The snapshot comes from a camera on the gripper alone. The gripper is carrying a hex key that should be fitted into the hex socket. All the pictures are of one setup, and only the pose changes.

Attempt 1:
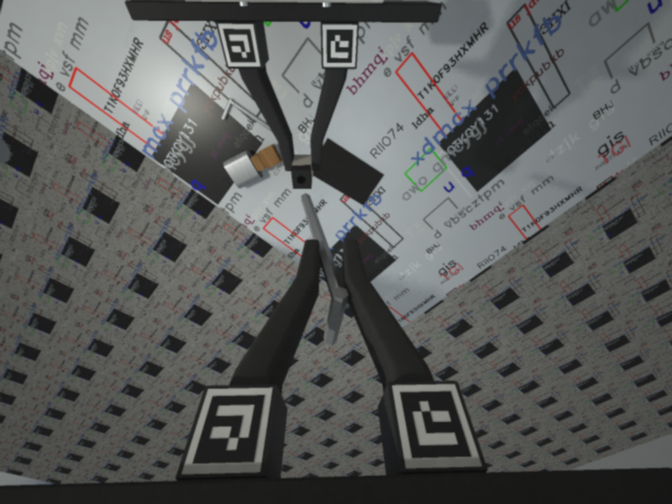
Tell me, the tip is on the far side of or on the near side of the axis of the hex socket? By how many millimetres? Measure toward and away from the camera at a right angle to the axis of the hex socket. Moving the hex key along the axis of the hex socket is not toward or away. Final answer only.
Far side, 1 mm
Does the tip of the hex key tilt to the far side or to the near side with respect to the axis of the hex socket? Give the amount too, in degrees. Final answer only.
Far side, 4°
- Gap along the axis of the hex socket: 17 mm

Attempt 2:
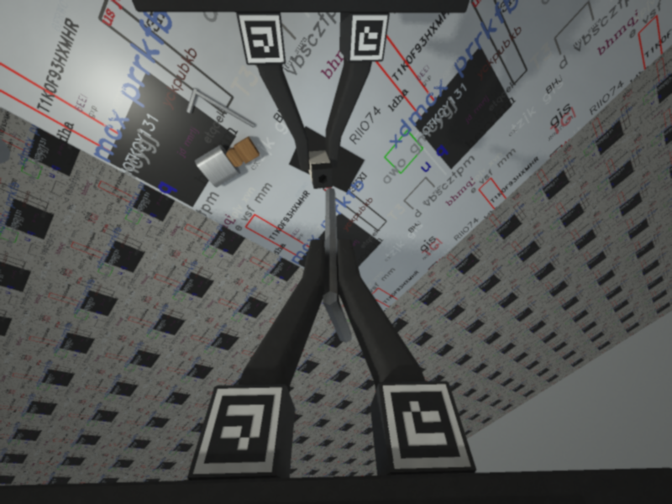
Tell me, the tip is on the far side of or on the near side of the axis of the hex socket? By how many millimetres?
Far side, 2 mm
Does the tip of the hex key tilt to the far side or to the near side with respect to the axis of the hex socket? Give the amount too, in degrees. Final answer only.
Far side, 3°
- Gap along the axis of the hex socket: 12 mm

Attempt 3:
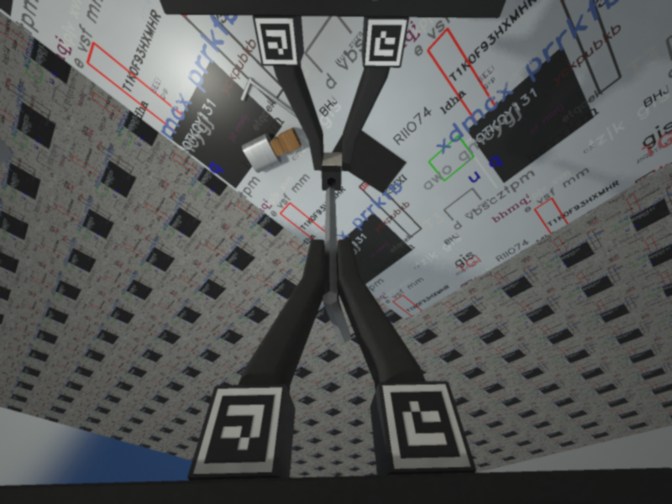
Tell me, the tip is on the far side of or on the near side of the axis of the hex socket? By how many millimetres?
0 mm
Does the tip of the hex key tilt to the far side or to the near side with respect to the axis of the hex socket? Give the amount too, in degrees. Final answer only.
Far side, 2°
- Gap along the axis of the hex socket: 10 mm

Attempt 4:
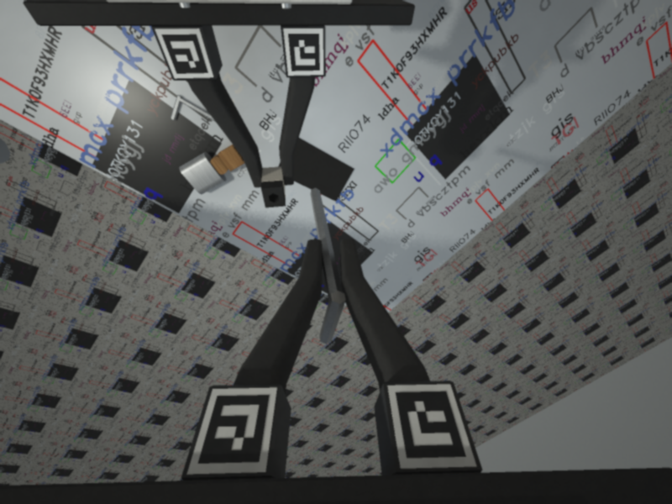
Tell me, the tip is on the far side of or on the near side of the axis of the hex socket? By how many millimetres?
Near side, 3 mm
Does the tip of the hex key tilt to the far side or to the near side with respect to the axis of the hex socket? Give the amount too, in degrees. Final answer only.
0°
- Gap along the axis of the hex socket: 1 mm

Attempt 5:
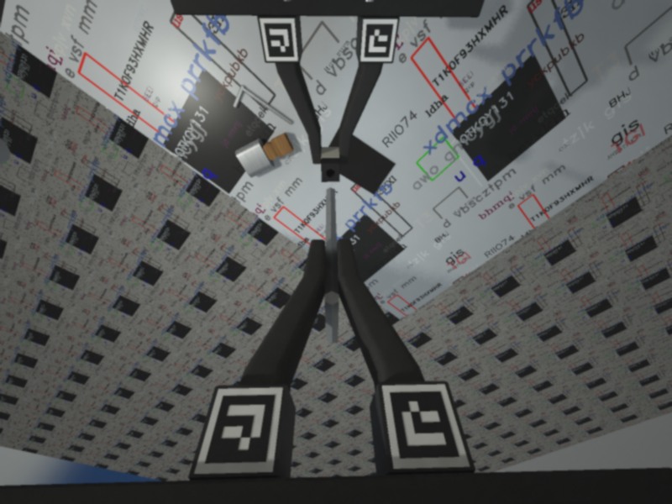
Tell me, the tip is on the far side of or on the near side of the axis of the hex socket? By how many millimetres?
0 mm
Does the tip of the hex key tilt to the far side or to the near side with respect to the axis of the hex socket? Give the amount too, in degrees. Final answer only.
0°
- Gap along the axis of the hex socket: 21 mm

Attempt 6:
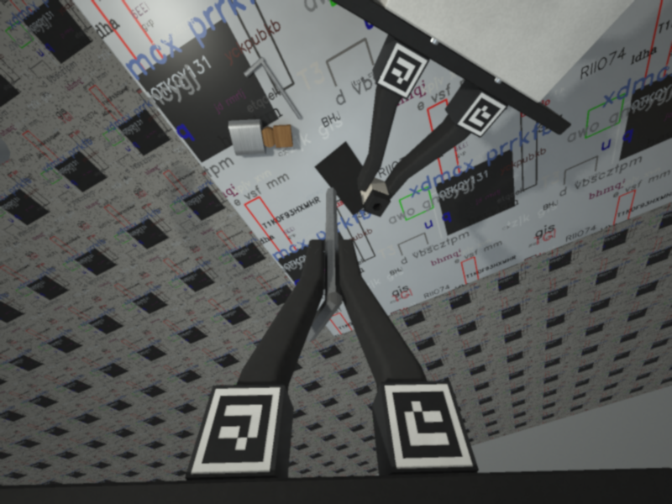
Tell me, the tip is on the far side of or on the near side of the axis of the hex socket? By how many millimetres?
Near side, 17 mm
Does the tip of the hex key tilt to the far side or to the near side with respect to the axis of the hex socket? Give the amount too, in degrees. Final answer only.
0°
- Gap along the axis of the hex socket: 3 mm
